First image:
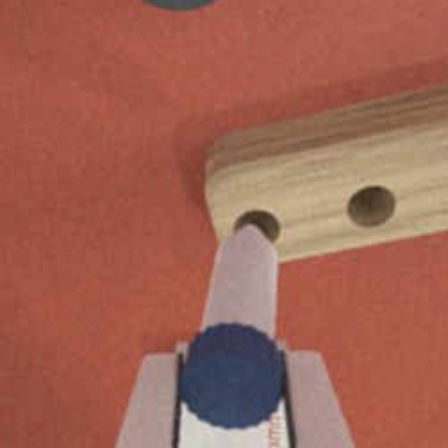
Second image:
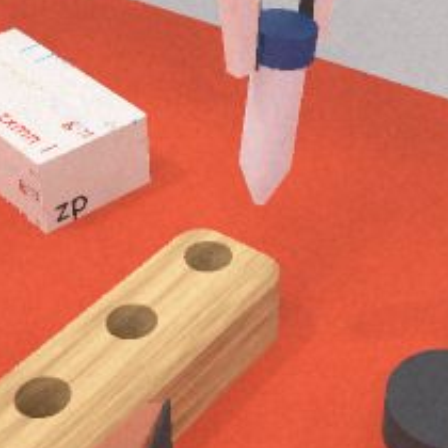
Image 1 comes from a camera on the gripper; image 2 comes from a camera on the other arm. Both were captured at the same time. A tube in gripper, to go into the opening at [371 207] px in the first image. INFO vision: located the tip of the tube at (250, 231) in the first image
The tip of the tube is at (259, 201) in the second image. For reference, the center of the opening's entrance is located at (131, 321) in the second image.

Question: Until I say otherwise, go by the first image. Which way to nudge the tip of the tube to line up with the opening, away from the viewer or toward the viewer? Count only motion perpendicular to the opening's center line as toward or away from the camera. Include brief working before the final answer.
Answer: The first image: tip at (250, 231), opening at (371, 207)
The second image: tip at (259, 201), opening at (131, 321)
Let g be the gap along the axis, d the offset away from the first image's camera, and s the offset to the right in the first image
s ≈ -34.6 mm
In the first image it looks -6.0 mm out along the axis: 0.55 g + 0.82 d + 0.13 s = -6.0
In the second image it looks 39.8 mm across the axis (right is positive): -0.76 d - 0.65 s = 39.8
Solving: g = 31.2 mm, d = -22.8 mm
So: Away

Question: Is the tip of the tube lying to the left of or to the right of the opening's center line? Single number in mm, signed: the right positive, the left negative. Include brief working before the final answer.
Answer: Tip at (250, 231), opening at (371, 207)
Gap along the axis ≈ 31.7 mm
Pushed straight in, it lands at (245, 174)
Its miss has a component of 113.3 px to the left
Scale that way ≈ 3.27 px/mm
Offset = 113.3 / 3.27 = 34.6 mm
So: -34.6

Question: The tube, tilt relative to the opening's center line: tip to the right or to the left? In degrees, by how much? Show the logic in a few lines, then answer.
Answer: Tip at (250, 231)
50 mm back along its center line: (233, 363)
If it were straight, that would be at (262, 372)
The difference has a component of 24.2 px to the left
At about 5.15 px/mm, that's 24.2 / 5.15 = 4.7 mm
Its back end leans asin(4.7 / 50) = 5° that way, so its tip points to the right
So: Right, 5°

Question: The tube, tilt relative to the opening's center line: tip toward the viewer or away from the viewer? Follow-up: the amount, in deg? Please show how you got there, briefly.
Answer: Tip at (250, 231)
50 mm back along its center line: (233, 363)
If it were straight, that would be at (262, 372)
The difference has a component of 13.3 px toward the viewer
At about 3.84 px/mm, that's 13.3 / 3.84 = 3.5 mm
Its back end leans asin(3.5 / 50) = 4° that way, so its tip points away from the viewer
So: Away, 4°

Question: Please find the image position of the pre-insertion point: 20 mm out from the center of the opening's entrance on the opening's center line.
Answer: (386, 242)

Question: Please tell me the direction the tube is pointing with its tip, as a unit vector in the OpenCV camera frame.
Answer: [0.11, -0.52, 0.85]

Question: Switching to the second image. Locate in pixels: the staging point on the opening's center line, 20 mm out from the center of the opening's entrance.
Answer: (127, 269)

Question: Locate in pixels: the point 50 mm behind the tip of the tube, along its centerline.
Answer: (280, 50)

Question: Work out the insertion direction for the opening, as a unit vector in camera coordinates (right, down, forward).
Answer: [-0.03, 0.81, 0.58]

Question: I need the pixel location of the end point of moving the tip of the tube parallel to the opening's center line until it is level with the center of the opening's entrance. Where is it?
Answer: (259, 282)

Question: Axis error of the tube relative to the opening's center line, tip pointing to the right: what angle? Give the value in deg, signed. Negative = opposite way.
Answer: -6

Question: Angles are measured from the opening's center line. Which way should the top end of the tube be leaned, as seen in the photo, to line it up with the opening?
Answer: Left
